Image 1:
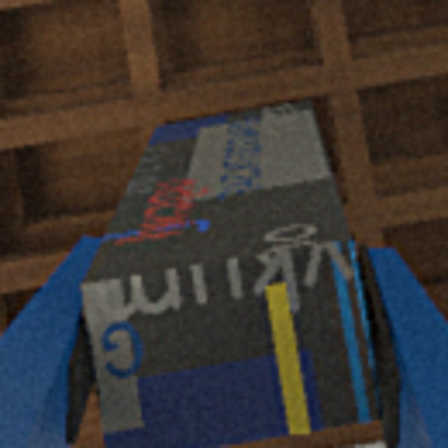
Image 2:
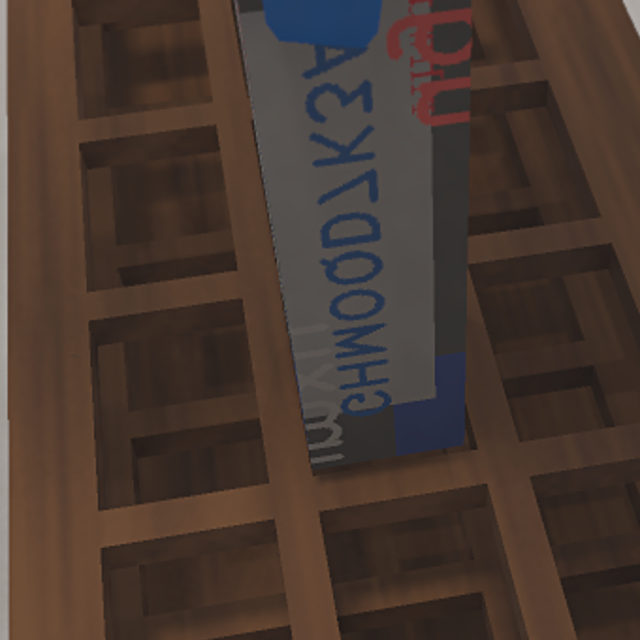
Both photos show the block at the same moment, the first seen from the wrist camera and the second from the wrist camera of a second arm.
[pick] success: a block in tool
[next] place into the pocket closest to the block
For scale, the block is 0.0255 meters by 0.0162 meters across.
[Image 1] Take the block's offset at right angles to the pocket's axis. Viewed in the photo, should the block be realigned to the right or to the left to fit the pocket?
Right

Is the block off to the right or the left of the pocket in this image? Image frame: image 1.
The left

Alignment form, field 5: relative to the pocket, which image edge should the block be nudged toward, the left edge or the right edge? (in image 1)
Right edge

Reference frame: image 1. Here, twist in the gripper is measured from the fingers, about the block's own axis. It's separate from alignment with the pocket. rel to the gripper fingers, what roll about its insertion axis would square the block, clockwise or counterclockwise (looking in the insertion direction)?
clockwise
